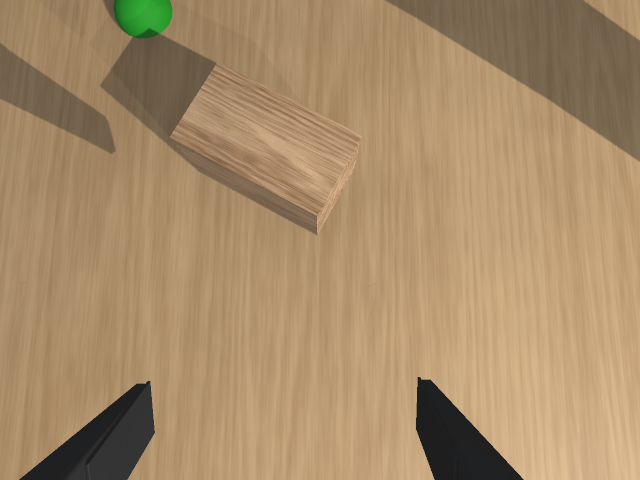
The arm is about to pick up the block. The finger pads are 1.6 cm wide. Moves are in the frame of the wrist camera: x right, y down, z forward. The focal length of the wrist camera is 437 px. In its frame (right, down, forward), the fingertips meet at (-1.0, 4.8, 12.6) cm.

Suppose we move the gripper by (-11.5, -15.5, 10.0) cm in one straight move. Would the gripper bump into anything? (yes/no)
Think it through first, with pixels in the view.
Path of the gripper's tip: (284, 405) to (77, 32)
Height above the table: 13.7 cm to 6.3 cm
Nothing is in the way.
Answer: no
